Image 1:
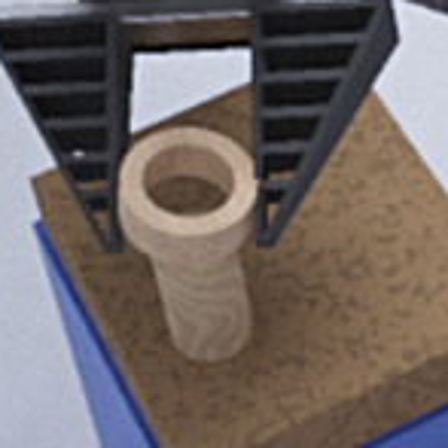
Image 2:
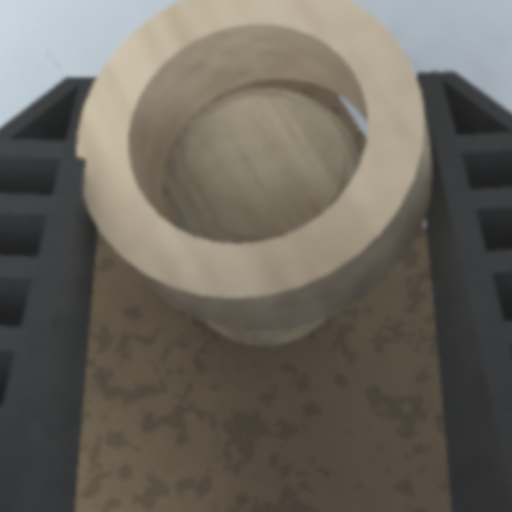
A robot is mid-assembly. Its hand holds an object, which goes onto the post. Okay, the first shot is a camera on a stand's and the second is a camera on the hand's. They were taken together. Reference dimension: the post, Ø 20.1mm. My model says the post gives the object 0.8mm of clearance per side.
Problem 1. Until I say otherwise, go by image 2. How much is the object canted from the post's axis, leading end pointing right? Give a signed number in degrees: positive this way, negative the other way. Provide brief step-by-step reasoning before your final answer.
Leading end at [269, 177]
10 mm back along its center line: [249, 135]
If it were straight, that would be at [269, 133]
The difference has a component of 20.8 px left
At about 11.22 px/mm, that's 20.8 / 11.22 = 1.9 mm
Its rear end leans asin(1.9 / 10) = 11° that way, so its leading end points right
=> 11
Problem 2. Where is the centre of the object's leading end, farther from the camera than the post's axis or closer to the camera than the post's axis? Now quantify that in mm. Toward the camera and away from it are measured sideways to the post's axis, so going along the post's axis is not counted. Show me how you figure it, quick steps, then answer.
Image 2: leading end at [269, 177], post at [263, 164]
Image 1: leading end at [186, 211], post at [191, 238]
Let g be the gap along the axis, d the offset away from image 2's camera, and s the offset to the right in image 2
s ≈ 0.6 mm
In image 2 it looks -1.2 mm out along the axis: 0.4 g + 0.92 d - 0.01 s = -1.2
In image 1 it looks 6.2 mm out along the axis: 0.62 g - 0.76 d + 0.19 s = 6.2
Solving: g = 5.4 mm, d = -3.6 mm
=> 3.6 mm closer
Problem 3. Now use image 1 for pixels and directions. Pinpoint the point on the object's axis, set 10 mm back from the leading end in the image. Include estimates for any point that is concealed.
[188, 184]
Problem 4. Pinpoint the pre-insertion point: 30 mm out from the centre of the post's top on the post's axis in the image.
[171, 156]
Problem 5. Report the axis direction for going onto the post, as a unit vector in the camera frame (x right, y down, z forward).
[0.12, 0.70, 0.70]
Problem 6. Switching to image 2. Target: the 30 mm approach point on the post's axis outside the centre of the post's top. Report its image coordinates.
[262, 15]
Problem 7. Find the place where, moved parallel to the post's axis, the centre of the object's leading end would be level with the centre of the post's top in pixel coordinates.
[269, 197]
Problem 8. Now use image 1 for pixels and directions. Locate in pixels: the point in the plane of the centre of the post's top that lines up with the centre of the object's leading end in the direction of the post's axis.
[189, 225]
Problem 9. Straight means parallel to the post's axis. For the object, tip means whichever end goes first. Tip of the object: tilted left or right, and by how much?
Left by 11°
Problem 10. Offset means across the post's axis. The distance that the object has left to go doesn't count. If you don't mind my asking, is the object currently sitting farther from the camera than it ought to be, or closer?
farther
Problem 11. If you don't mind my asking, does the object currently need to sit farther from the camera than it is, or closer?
closer
